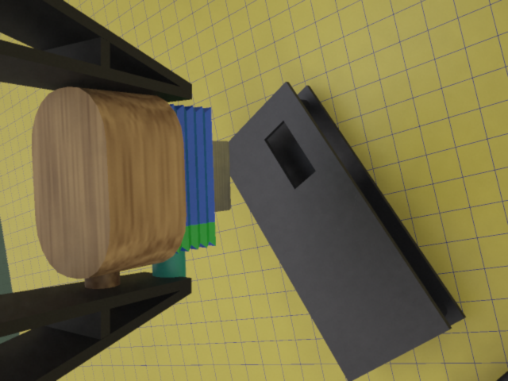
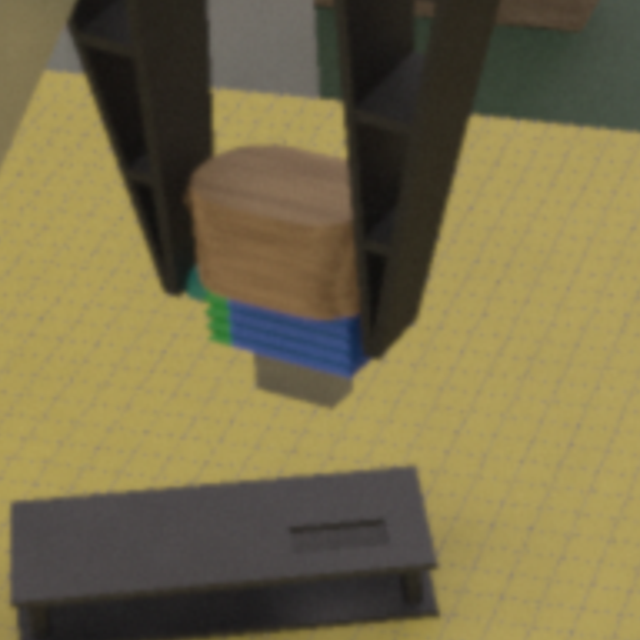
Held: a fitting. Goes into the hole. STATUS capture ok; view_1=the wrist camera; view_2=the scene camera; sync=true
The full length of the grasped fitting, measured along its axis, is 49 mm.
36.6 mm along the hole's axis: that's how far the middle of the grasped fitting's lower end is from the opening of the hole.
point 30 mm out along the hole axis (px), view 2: (331, 421)
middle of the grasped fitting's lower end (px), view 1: (219, 175)
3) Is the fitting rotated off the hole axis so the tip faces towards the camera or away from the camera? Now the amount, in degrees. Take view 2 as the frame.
0°
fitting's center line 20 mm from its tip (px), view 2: (299, 309)
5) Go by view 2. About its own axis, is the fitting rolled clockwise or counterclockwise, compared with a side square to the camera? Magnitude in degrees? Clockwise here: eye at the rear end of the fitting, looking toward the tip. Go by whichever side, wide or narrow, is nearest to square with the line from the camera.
clockwise, 33°
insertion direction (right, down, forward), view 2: [0.02, 0.77, 0.64]
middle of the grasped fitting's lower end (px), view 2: (305, 390)
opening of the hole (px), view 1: (289, 154)
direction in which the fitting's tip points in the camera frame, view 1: [0.63, -0.06, 0.78]
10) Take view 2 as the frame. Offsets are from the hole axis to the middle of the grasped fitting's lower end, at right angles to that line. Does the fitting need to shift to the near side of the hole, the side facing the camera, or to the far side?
near
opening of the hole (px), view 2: (338, 535)
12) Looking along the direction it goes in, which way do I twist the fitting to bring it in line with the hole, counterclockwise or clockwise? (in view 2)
Twist it 35° counterclockwise.
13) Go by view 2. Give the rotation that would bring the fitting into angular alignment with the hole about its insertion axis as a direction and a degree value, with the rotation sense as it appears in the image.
anticlockwise 35 deg
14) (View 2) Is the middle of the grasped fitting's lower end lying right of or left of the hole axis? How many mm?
left, 5.3 mm
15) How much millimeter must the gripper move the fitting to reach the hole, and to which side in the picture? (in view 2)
5.3 mm to the right
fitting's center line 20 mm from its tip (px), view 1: (168, 178)
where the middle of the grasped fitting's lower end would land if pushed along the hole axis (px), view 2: (314, 530)
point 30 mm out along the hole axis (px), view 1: (232, 155)
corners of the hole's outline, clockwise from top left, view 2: (288, 527), (383, 518), (388, 544), (292, 553)
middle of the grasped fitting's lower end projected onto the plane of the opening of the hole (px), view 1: (290, 171)
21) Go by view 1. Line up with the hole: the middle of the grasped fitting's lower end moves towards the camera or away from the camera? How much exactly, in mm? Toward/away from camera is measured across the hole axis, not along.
away, 0.5 mm
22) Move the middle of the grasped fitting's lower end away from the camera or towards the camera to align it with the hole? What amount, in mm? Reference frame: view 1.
away, 0.5 mm
